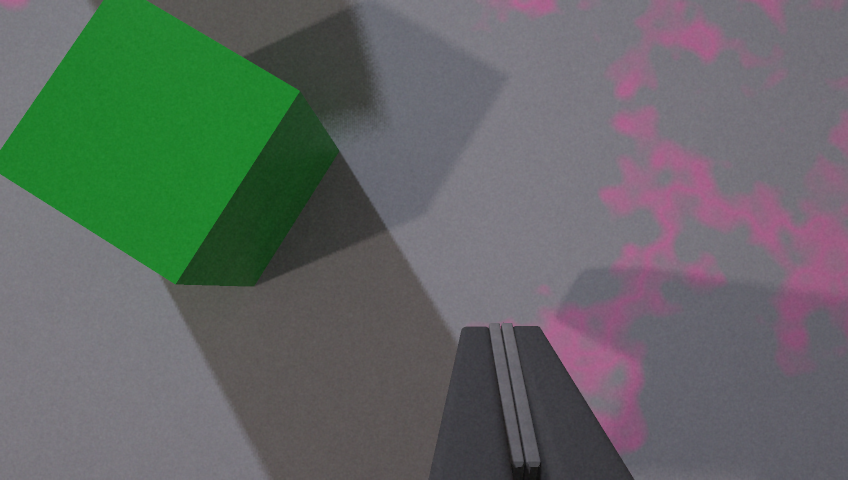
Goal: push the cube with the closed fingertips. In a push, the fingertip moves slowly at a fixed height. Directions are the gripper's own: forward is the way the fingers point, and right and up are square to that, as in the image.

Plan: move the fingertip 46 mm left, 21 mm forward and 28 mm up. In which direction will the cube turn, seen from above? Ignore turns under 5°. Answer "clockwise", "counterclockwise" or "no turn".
counterclockwise

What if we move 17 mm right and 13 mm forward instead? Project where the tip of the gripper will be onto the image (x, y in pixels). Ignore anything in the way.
(591, 291)

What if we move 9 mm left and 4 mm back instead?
(437, 363)

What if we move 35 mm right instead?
(727, 342)
